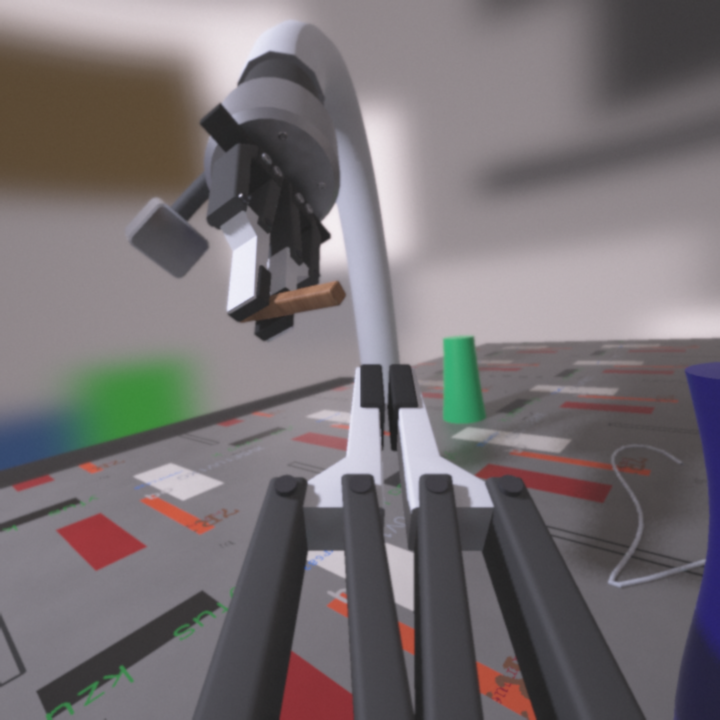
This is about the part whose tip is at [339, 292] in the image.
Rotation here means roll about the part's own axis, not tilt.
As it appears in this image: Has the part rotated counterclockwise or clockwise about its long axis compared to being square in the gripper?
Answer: Clockwise
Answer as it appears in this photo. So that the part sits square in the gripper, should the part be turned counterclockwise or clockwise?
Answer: Counterclockwise
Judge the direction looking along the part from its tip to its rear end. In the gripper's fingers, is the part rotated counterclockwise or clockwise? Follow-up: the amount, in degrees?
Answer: 18 deg clockwise
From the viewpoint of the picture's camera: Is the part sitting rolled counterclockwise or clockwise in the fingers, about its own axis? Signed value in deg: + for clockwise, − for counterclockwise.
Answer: +18
